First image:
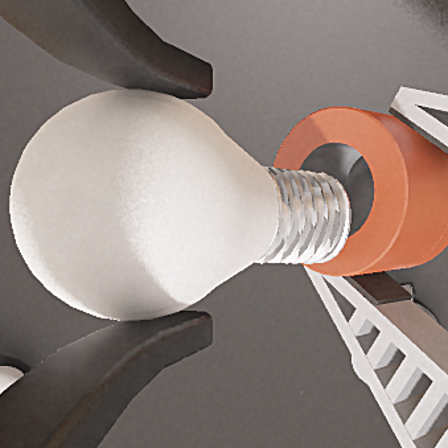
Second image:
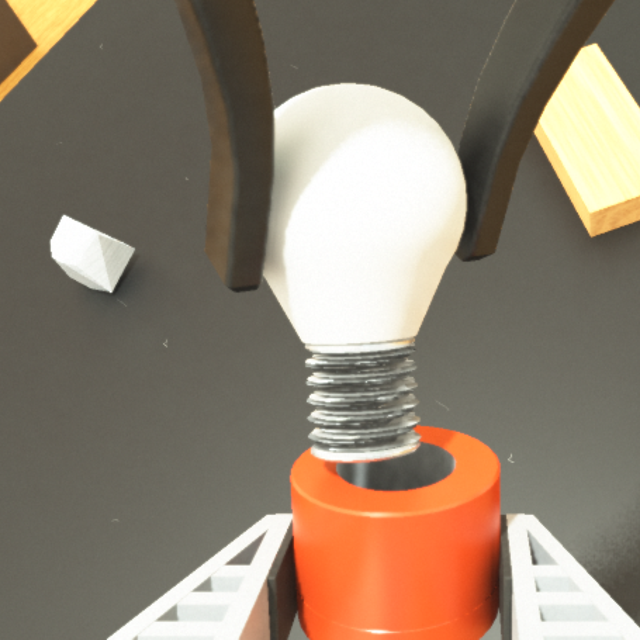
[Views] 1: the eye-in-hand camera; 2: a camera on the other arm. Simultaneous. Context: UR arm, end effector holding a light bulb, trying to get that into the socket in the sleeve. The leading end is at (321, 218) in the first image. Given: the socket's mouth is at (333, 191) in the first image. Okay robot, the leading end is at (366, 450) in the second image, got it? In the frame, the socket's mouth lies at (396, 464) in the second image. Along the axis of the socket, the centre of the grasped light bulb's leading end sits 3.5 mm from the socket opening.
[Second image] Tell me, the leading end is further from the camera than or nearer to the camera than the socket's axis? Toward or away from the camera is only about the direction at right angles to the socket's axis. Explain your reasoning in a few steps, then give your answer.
The second image: leading end at (366, 450), socket at (396, 464)
The first image: leading end at (321, 218), socket at (333, 191)
Let g be the gap along the axis, d the offset away from the second image's camera, and s the offset to the right in the second image
s ≈ -4.6 mm
In the second image it looks 2.2 mm out along the axis: 0.91 g + 0.42 d + 0.01 s = 2.2
In the first image it looks 2.0 mm out along the axis: 0.59 g + 0.73 d - 0.35 s = 2.0
Solving: g = 3.5 mm, d = -2.3 mm
So: Nearer

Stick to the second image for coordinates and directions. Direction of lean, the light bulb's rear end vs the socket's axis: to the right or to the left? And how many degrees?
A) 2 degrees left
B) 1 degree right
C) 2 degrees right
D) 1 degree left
A

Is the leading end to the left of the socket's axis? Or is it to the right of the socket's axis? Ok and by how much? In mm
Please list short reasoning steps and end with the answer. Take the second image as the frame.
Leading end at (366, 450), socket at (396, 464)
Gap along the axis ≈ 3.5 mm
Pushed straight in, it lands at (366, 472)
Its miss has a component of 29.9 px to the left
Scale that way ≈ 6.57 px/mm
Offset = 29.9 / 6.57 = 4.6 mm
So: Left, 4.6 mm

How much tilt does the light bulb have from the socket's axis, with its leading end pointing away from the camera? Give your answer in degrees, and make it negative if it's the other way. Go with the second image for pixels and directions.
-11
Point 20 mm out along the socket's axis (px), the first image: (262, 189)
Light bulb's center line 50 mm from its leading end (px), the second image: (347, 116)
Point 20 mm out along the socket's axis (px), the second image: (393, 339)
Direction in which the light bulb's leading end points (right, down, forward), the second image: [0.05, 1.00, 0.03]
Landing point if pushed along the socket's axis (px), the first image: (332, 218)

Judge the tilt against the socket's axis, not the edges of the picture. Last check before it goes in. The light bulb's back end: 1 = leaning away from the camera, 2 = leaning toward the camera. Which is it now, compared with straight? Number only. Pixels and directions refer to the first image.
1

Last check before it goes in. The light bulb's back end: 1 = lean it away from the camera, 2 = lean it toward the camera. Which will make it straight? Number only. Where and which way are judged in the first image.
2
